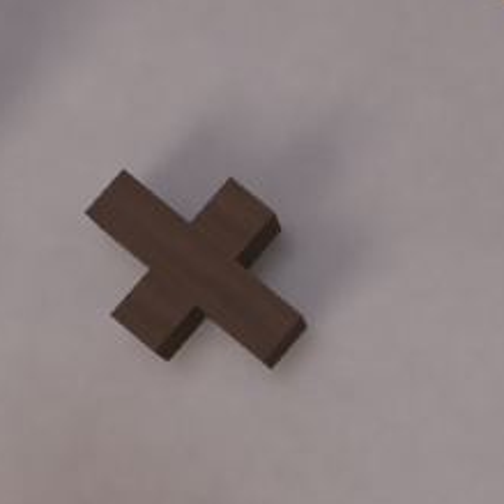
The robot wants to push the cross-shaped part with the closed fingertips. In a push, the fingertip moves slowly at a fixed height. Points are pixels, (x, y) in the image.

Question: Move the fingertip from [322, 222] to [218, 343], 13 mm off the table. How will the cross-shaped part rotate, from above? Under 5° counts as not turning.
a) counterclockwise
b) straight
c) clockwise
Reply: c
